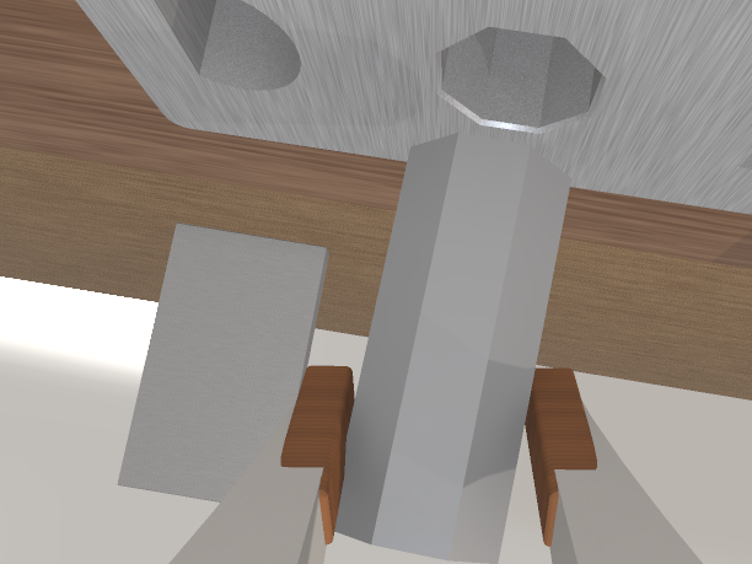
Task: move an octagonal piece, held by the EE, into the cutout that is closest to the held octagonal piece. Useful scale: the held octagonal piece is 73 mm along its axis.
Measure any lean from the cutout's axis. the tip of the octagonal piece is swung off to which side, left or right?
right
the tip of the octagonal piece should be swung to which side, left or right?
left
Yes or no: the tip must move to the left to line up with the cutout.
No
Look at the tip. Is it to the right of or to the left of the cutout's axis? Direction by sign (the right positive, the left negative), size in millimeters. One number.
-2.8
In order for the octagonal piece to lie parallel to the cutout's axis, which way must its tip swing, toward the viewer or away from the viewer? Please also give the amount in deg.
1° away
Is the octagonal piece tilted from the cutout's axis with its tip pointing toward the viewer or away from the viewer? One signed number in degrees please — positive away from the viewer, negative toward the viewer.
-1
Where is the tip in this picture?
(488, 177)
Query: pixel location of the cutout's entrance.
(517, 86)
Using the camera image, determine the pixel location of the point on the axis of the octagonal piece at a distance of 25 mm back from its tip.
(463, 297)
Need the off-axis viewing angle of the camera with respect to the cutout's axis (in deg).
58
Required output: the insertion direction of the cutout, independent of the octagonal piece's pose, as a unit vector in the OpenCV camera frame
[0.16, -0.98, 0.13]
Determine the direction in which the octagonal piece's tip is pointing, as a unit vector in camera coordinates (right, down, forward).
[0.20, -0.97, 0.11]
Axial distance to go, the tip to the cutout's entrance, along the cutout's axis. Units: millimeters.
20.0 mm
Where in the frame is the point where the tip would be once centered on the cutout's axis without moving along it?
(502, 179)
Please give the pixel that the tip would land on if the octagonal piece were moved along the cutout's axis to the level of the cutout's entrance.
(503, 85)
